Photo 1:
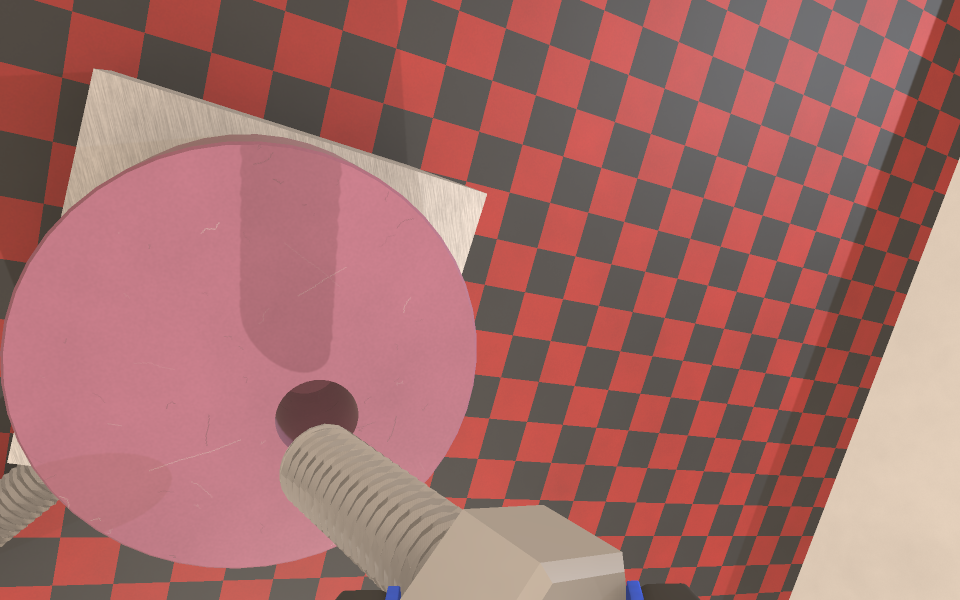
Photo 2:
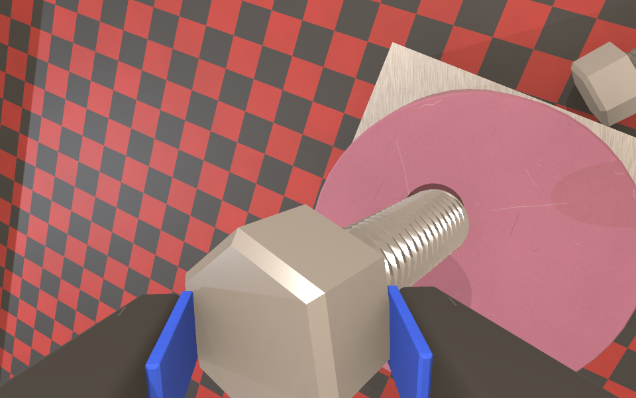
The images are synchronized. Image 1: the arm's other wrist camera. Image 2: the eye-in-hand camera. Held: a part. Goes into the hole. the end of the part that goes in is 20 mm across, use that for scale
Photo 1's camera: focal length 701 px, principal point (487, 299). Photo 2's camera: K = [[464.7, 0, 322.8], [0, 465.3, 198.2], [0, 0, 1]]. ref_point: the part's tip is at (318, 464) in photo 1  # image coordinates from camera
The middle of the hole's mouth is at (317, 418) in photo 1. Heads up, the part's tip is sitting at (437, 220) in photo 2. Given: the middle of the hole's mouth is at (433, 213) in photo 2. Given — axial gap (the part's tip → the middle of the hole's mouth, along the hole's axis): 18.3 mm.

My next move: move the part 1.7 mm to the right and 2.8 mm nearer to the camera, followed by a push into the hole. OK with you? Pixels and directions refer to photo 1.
No. Swing the part's back end 20.9° to the left, pivoting on its tip. Then make that move, and push it straight in.
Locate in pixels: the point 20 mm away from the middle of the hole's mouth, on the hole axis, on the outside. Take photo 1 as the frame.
(325, 454)
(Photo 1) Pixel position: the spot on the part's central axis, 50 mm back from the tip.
(448, 570)
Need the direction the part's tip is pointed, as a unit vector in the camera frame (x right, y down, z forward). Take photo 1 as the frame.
[-0.63, -0.19, 0.75]
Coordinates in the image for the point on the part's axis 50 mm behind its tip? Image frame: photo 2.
(344, 278)
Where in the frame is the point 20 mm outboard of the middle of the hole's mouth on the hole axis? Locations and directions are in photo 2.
(431, 231)
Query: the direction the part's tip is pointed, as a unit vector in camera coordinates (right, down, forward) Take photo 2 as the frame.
[0.58, -0.20, 0.79]
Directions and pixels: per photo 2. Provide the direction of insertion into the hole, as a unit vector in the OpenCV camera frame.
[0.25, -0.24, 0.94]
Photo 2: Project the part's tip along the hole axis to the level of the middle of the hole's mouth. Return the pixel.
(438, 205)
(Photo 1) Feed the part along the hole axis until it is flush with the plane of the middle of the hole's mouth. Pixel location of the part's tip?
(312, 429)
